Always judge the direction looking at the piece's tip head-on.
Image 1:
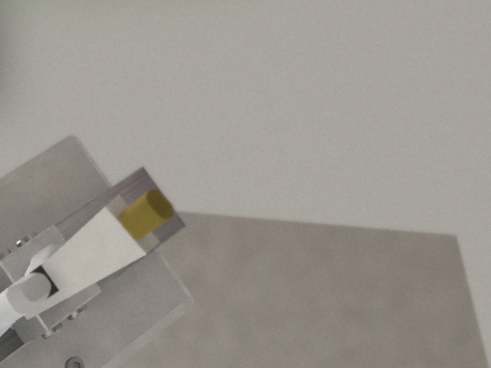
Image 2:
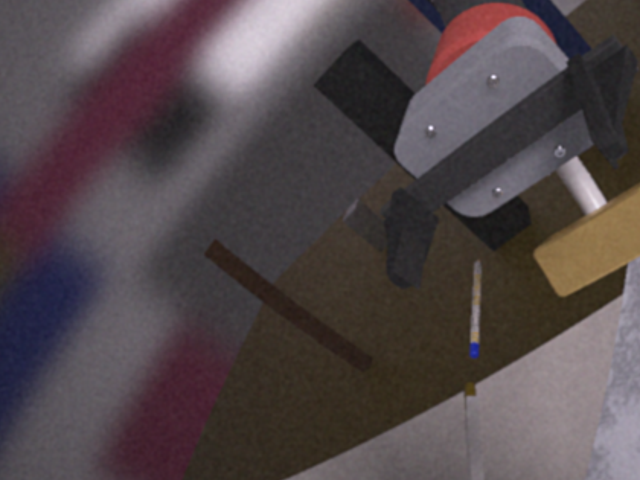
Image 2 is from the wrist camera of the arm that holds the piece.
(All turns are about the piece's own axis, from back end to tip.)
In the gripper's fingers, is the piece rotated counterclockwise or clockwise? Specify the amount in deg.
5.6 degrees counterclockwise
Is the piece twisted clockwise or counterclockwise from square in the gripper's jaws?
counterclockwise
